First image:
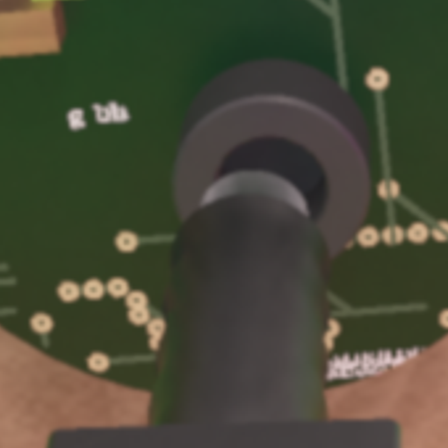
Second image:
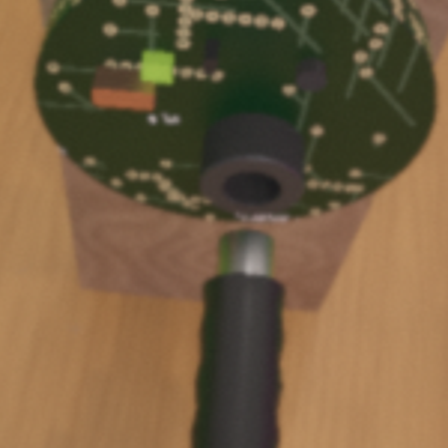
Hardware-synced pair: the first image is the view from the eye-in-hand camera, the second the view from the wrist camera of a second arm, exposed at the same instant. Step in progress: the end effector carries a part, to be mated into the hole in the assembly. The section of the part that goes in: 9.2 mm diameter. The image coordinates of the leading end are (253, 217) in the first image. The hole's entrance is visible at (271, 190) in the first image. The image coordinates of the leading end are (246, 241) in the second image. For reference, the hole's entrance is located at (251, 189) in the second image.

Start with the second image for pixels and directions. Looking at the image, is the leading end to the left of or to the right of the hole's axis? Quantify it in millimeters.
0 mm
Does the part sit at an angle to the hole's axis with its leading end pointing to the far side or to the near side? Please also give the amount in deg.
3.1 deg to the near side
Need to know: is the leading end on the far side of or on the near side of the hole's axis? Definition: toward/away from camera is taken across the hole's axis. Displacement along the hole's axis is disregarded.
near side
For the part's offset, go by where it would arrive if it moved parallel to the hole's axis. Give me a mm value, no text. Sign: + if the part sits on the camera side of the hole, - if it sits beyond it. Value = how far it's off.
3
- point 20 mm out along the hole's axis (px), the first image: (261, 291)
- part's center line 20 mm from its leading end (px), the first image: (244, 340)
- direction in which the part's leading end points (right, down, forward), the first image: [-0.05, -0.55, 0.83]
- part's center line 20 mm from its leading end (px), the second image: (239, 364)
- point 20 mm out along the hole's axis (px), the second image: (246, 297)
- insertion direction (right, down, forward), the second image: [0.09, -0.86, 0.50]
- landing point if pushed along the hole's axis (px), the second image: (249, 179)
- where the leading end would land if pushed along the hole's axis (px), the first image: (260, 161)
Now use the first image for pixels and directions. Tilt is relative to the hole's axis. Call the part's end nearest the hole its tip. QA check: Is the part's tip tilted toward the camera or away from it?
The tip is tilted 3.0° toward the camera.
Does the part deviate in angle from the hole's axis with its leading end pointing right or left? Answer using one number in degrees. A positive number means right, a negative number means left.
-1.0
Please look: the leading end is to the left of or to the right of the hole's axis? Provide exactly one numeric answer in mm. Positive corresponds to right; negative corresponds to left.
-1
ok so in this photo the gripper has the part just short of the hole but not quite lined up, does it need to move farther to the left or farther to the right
farther to the right
